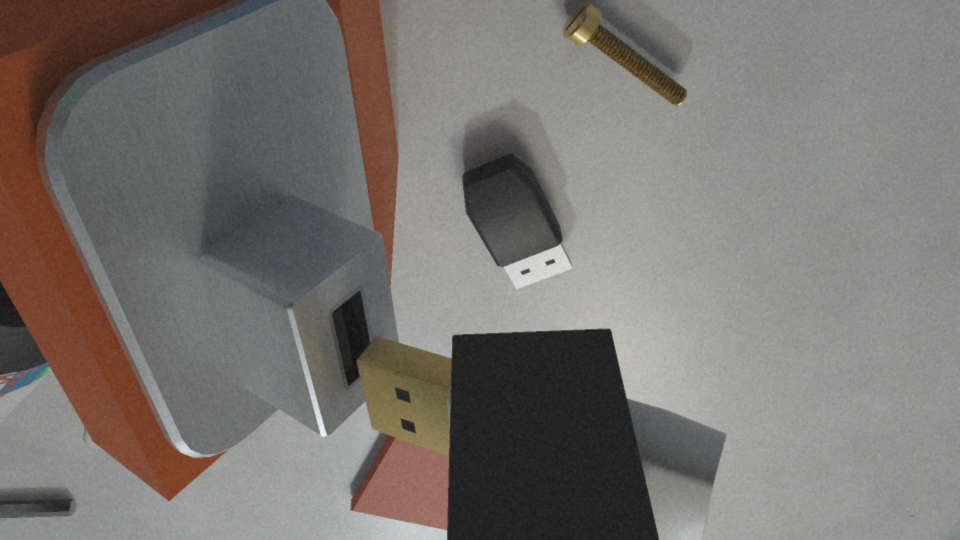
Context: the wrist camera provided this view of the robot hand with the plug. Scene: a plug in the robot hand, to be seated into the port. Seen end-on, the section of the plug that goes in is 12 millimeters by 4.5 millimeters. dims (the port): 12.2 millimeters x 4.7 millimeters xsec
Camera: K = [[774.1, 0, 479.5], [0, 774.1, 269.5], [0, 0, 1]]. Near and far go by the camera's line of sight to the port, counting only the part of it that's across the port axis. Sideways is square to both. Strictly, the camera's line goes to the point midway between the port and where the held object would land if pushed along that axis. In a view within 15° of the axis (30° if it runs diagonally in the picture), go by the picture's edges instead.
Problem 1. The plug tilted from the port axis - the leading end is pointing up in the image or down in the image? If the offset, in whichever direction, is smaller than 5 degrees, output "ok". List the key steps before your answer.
Leading end at (372, 383)
30 mm back along its center line: (618, 462)
If it were straight, that would be at (596, 508)
The difference has a component of 50.8 px up in the image
At about 9.92 px/mm, that's 50.8 / 9.92 = 5.1 mm
Its rear end leans asin(5.1 / 30) = 10° that way, so its leading end points down in the image
So: down
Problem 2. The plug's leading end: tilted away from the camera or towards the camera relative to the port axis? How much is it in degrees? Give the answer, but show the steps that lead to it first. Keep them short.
If it were straight, the plug would be seen about 58° from end-on
It's seen about 64° from end-on
Its rear end leans 64 - 58 = 6° away from the camera, so its leading end points towards the camera
So: towards, 6 degrees
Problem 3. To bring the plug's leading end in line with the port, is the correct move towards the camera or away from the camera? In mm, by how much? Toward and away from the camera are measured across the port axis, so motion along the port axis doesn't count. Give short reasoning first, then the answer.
Leading end at (372, 383), port at (353, 339)
Gap along the axis ≈ 3.1 mm
Pushed straight in, it lands at (353, 372)
Its miss has a component of 16.2 px away from the camera
Scale that way ≈ 4.69 px/mm
Offset = 16.2 / 4.69 = 3.5 mm
So: towards, 3.5 mm
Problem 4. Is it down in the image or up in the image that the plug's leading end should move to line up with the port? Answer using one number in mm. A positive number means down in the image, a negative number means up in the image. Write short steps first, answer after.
Leading end at (372, 383), port at (353, 339)
Gap along the axis ≈ 3.1 mm
Pushed straight in, it lands at (353, 372)
Its miss has a component of 29.0 px down in the image
Scale that way ≈ 8.55 px/mm
Offset = 29.0 / 8.55 = 3.4 mm
So: -3.4
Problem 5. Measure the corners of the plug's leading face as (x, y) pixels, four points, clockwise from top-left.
(375, 334), (389, 403), (370, 429), (354, 360)
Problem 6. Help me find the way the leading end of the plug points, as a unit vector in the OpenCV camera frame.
[-0.91, -0.23, 0.36]
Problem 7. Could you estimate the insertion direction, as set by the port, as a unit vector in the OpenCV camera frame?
[-0.81, -0.35, 0.47]
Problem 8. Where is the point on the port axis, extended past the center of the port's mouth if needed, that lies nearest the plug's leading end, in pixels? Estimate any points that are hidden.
(373, 349)
